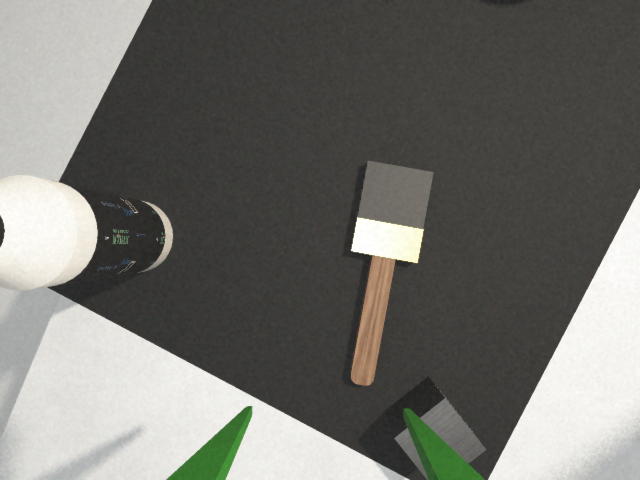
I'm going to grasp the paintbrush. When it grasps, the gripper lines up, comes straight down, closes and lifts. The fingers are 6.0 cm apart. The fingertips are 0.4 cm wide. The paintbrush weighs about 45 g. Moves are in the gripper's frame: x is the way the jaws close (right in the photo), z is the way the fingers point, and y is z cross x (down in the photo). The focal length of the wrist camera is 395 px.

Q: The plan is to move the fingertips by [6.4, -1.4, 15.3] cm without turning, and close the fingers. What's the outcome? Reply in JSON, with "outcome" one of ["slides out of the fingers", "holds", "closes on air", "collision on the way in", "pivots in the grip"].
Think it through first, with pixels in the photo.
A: Open fingertips: [371, 310] and [448, 310]
Their height above the table: 0.7 cm
Way in: a finger hits the paintbrush at [371, 313].
Answer: {"outcome": "collision on the way in"}
